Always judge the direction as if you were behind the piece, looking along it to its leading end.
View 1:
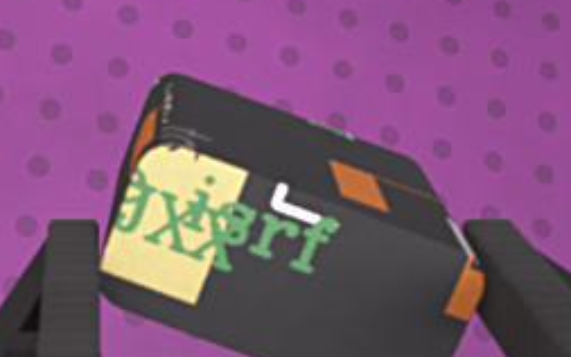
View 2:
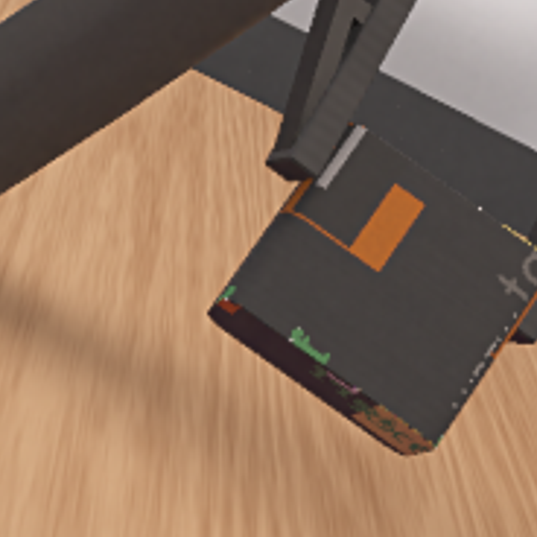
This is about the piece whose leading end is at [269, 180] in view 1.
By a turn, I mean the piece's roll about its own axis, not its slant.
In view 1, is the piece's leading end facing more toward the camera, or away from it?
away
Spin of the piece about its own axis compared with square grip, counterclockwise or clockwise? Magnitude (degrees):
19° clockwise
